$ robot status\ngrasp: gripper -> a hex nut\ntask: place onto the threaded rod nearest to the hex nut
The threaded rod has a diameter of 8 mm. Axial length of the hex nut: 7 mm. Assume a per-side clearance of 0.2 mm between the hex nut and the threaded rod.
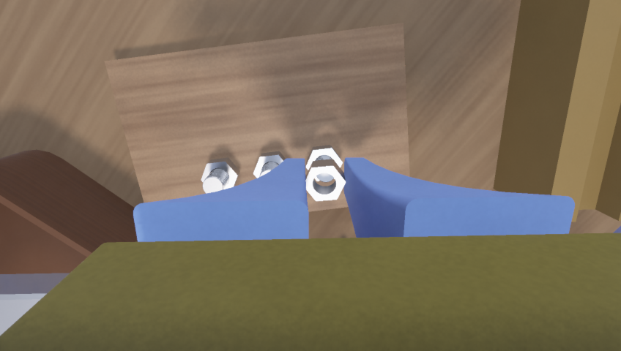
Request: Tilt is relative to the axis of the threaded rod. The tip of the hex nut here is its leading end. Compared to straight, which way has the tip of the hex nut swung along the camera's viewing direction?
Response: Toward the camera
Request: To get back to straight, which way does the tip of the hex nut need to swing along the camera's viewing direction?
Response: Away from the camera
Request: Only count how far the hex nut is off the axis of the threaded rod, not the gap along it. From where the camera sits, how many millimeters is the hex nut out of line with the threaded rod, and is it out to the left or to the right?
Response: 0.6 mm, to the left
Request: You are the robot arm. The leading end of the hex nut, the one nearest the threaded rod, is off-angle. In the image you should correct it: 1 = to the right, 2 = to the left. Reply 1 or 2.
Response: 2
